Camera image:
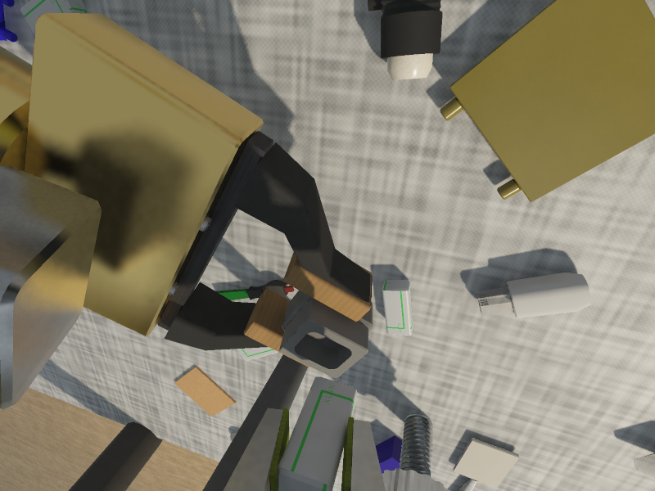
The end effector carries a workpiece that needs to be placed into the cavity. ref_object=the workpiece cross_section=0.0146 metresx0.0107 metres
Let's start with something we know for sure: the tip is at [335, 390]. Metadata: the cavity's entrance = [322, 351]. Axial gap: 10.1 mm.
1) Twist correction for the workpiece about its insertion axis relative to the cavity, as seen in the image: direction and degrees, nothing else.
clockwise 29°
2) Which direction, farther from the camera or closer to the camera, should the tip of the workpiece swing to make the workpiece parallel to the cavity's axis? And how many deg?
closer, 6 deg
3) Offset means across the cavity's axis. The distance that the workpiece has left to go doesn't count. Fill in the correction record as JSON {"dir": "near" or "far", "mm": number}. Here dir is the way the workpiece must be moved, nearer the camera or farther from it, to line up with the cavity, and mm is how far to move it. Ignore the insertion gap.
{"dir": "near", "mm": 6}
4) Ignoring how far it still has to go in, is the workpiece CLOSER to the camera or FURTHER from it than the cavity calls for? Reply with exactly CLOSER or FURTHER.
FURTHER
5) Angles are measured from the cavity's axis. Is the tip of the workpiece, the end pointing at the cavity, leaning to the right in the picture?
Yes
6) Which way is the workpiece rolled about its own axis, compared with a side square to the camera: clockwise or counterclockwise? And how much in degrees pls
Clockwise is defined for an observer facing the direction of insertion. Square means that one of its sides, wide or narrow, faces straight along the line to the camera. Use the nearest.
counterclockwise, 8 deg
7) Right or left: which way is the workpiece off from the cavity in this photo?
It's off to the right.
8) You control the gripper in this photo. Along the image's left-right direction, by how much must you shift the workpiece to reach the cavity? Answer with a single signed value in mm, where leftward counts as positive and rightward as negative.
+6 mm
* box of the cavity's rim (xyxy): [290, 329, 355, 371]
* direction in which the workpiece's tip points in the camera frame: [0.29, -0.44, 0.85]
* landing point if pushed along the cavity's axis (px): [337, 365]
